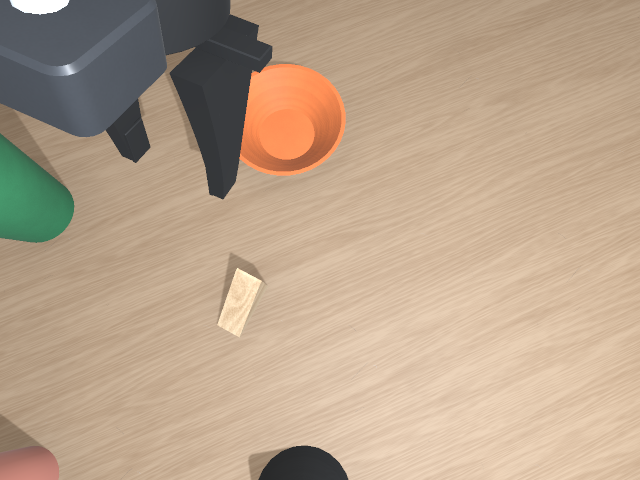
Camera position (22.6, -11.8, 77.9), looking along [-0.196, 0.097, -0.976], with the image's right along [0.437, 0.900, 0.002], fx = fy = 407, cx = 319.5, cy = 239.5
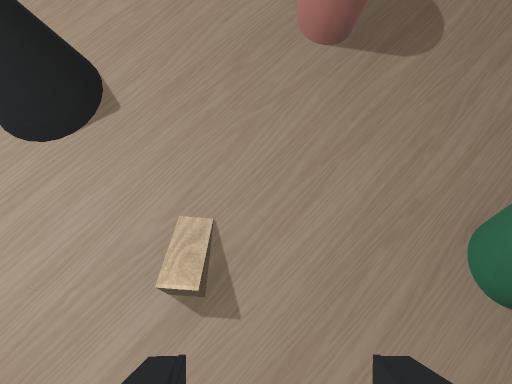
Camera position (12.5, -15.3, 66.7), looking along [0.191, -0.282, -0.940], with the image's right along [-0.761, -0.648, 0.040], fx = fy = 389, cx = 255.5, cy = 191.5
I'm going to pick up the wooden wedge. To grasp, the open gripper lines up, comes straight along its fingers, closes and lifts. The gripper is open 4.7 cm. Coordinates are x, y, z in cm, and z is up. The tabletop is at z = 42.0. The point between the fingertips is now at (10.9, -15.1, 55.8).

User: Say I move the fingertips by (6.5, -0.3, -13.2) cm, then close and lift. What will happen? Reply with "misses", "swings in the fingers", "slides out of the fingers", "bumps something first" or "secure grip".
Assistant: secure grip

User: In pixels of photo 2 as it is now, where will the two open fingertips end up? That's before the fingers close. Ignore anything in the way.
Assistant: (138, 274) and (216, 275)
